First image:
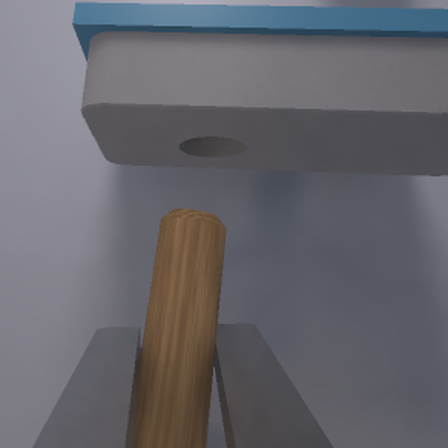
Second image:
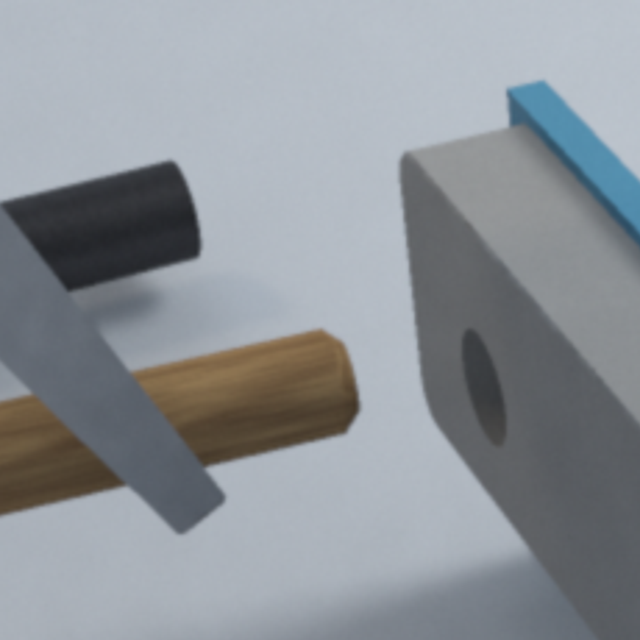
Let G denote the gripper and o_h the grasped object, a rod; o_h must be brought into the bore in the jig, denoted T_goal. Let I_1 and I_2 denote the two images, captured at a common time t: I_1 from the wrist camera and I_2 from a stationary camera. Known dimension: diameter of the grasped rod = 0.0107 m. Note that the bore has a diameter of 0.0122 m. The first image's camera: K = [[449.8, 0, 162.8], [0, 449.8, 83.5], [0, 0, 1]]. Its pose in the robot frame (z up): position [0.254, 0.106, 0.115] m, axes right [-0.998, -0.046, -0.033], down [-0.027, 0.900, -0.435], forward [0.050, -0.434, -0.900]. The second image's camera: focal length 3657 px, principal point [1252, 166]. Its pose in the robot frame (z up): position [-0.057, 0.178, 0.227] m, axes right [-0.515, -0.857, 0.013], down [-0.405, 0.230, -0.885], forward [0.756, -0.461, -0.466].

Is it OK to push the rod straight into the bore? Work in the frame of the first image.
Not yet. Tilt the rod's rear end 6° right, pivoting on its tip. Move the rod 2.9 mm right and 3.4 mm to the far side. Then push it straight in.
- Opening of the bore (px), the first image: [212, 147]
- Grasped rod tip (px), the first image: [194, 213]
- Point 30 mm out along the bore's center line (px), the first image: [212, 337]
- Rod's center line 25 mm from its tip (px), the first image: [172, 393]
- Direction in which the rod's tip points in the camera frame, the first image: [0.15, -0.90, 0.40]
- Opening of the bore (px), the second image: [483, 388]
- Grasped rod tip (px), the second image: [350, 377]
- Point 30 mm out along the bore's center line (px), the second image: [185, 468]
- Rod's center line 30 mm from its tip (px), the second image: [36, 450]
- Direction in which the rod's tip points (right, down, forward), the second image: [0.91, -0.21, 0.36]
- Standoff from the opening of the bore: 12.3 mm
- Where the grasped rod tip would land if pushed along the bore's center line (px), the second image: [470, 345]
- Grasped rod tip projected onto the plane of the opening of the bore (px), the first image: [195, 141]
